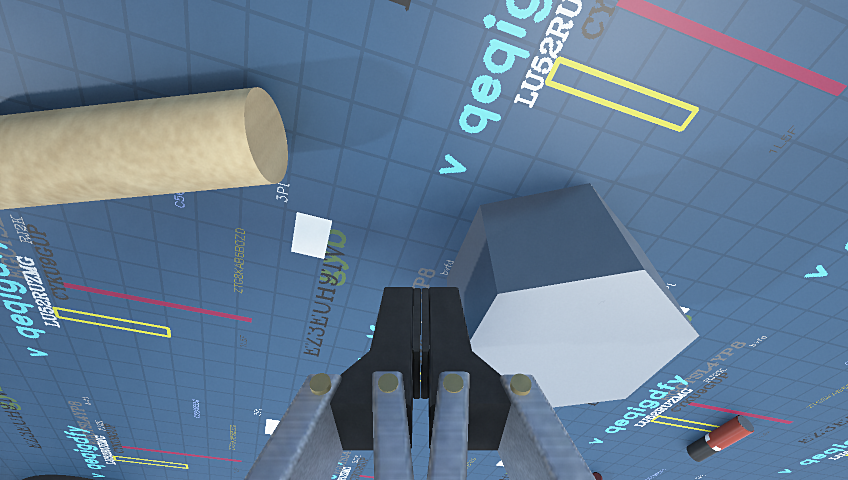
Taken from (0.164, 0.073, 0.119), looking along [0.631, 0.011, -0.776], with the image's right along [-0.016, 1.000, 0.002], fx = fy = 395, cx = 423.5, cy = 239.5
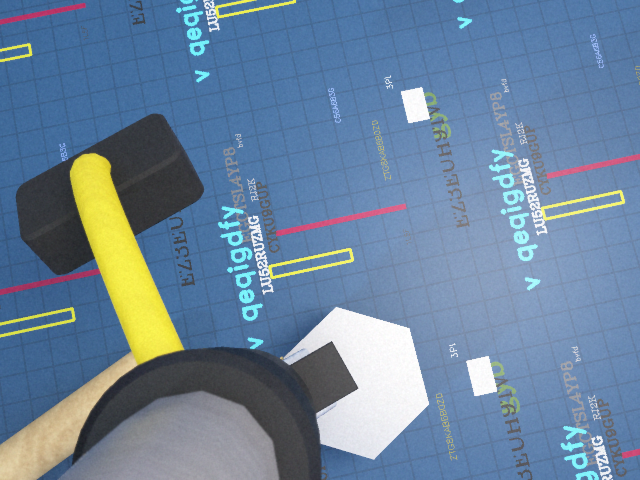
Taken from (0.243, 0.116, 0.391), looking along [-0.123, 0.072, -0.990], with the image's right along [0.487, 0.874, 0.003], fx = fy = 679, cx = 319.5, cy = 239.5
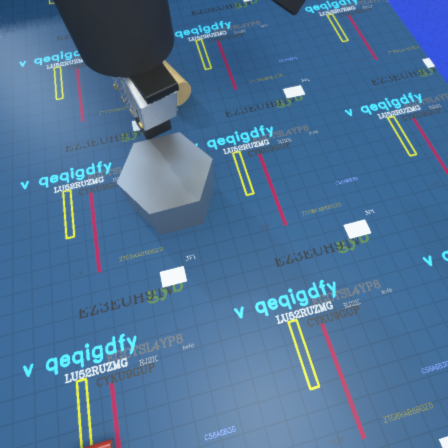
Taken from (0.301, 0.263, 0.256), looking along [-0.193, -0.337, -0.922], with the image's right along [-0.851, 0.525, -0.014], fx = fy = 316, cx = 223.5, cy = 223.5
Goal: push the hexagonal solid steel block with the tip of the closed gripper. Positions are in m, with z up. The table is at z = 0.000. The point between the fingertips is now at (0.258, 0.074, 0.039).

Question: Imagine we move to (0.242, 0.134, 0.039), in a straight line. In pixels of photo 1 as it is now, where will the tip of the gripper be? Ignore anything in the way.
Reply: (633, 277)

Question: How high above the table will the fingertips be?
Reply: 0.039 m

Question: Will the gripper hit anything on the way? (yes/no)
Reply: yes

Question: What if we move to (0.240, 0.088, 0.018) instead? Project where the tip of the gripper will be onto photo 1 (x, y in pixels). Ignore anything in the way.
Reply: (468, 227)

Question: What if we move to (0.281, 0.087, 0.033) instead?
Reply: (456, 342)

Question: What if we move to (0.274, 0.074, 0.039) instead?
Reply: (420, 345)

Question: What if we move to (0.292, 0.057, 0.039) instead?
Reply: (374, 374)

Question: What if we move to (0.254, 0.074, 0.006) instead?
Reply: (421, 236)

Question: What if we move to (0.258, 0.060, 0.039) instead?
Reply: (378, 313)

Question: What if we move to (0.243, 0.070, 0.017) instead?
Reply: (409, 229)
